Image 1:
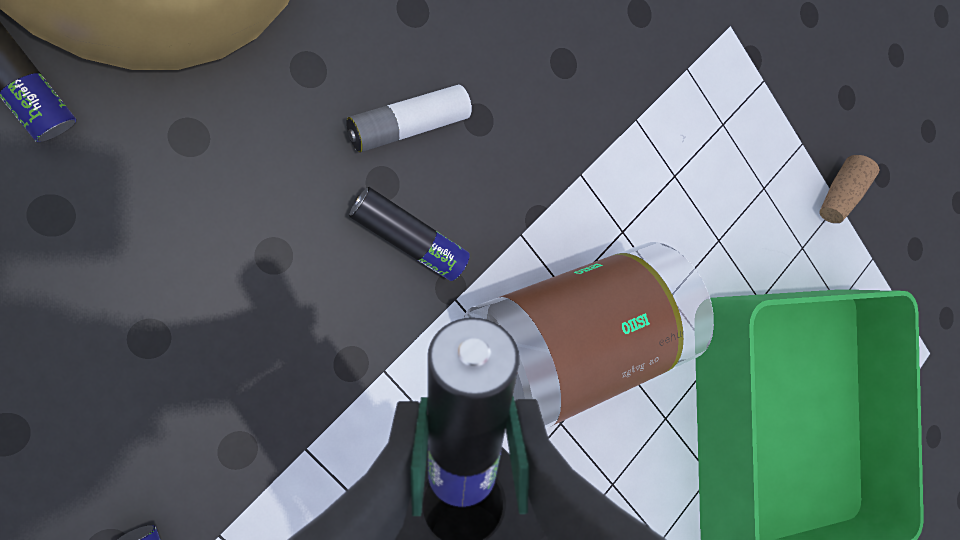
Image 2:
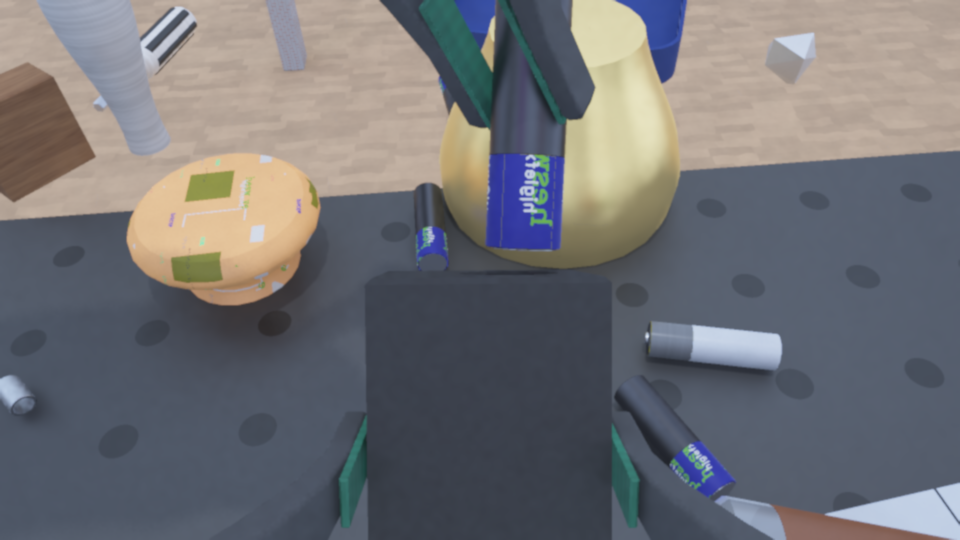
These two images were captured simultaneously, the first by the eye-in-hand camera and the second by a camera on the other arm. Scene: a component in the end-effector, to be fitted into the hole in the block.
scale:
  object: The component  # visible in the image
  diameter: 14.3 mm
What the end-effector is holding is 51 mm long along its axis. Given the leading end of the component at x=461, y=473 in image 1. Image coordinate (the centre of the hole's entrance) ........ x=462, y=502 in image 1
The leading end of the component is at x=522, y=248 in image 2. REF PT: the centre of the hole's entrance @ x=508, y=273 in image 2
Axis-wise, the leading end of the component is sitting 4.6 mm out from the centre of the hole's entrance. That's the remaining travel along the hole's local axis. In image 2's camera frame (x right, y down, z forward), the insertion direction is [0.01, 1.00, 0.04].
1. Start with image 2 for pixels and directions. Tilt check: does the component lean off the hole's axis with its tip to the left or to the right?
Left
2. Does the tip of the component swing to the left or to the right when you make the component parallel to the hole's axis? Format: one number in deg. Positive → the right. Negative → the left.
3
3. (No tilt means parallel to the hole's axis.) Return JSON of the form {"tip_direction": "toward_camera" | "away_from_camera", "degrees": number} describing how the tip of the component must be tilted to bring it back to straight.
{"tip_direction": "toward_camera", "degrees": 3}
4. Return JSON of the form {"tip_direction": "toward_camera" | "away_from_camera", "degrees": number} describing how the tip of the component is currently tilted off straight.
{"tip_direction": "away_from_camera", "degrees": 3}
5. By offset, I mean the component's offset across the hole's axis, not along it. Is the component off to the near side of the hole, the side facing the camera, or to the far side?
far
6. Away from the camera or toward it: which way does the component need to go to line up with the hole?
toward
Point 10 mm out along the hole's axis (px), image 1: x=461, y=485
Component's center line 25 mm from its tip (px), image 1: x=466, y=423
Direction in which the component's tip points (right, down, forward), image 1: [-0.06, 0.60, 0.80]
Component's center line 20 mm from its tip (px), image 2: x=527, y=142
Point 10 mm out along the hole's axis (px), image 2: x=508, y=219
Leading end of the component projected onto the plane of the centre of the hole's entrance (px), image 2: x=522, y=272
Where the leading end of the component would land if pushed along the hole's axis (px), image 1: x=462, y=481
